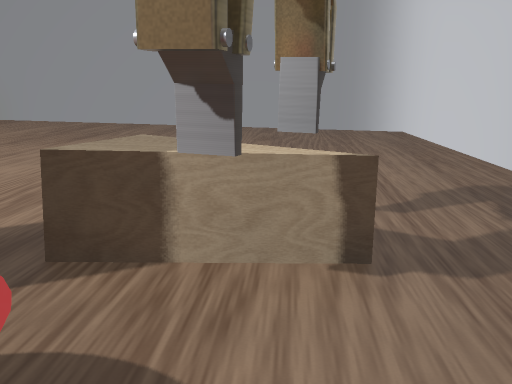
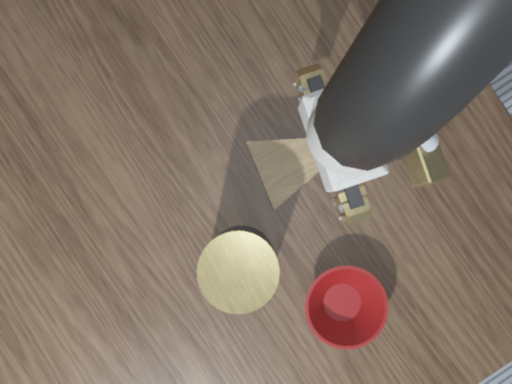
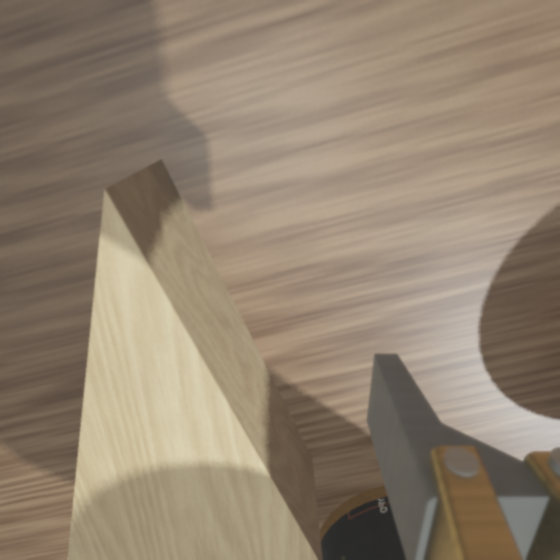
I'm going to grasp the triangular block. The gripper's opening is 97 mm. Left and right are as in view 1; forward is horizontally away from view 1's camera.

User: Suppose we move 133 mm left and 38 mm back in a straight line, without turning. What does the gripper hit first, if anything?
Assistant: The can
